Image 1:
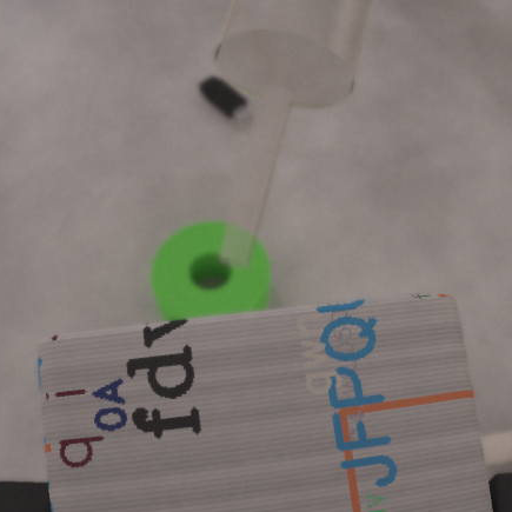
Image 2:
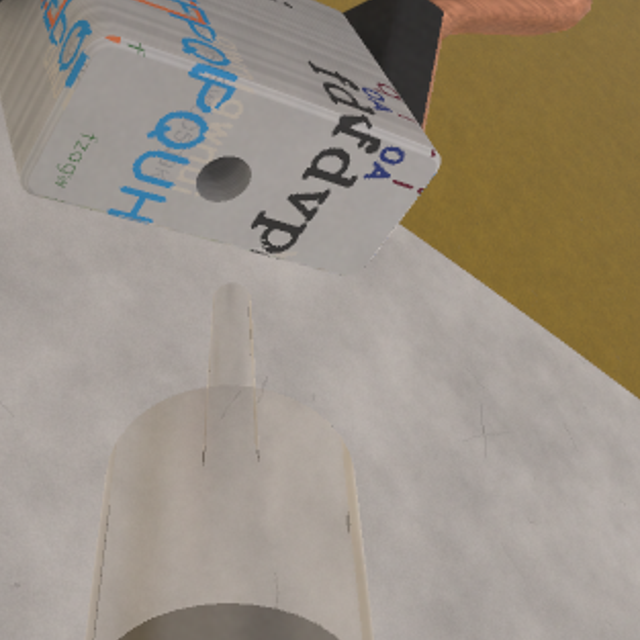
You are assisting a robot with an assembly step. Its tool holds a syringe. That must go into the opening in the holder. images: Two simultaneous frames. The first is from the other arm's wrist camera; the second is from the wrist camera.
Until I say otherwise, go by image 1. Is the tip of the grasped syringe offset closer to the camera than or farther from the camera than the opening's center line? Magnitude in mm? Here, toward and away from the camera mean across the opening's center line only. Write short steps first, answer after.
Image 1: tip at (234, 262), opening at (260, 332)
Image 2: tip at (231, 299), opening at (223, 179)
Let g be the gap along the axis, d the offset away from image 1's camera, and s the offset to the right in image 1
s ≈ -1.6 mm
In image 1 it looks 7.3 mm out along the axis: 0.98 g - 0.21 d = 7.3
In image 2 it looks -3.3 mm across the axis (right is positive): -0.81 d - 0.59 s = -3.3
Solving: g = 8.6 mm, d = 5.2 mm
So: Farther, 5.2 mm
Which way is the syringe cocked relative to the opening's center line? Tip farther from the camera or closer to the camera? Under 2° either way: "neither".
neither
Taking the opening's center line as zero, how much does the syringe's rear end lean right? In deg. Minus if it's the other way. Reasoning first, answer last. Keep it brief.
Tip at (234, 262)
30 mm back along its center line: (297, 23)
If it were straight, that would be at (205, 24)
The difference has a component of 90.3 px right
At about 8.62 px/mm, that's 90.3 / 8.62 = 10.5 mm
Its rear end leans asin(10.5 / 30) = 20° that way, so its tip points left
So: 20
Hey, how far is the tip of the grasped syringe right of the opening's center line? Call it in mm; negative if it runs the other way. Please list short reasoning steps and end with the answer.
Tip at (234, 262), opening at (260, 332)
Gap along the axis ≈ 8.6 mm
Pushed straight in, it lands at (244, 346)
Its miss has a component of 17.4 px left
Scale that way ≈ 10.75 px/mm
Offset = 17.4 / 10.75 = 1.6 mm
So: -1.6
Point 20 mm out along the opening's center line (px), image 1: (234, 135)
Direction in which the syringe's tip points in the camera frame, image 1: [-0.21, 0.96, -0.18]
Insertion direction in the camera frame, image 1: [0.14, 0.97, -0.20]
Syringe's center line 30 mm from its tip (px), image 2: (230, 565)
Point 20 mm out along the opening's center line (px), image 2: (300, 351)
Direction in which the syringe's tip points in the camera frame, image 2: [-0.02, -0.62, 0.78]
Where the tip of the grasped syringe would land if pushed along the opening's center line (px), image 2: (204, 231)
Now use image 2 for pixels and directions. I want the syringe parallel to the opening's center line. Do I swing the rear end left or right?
Right
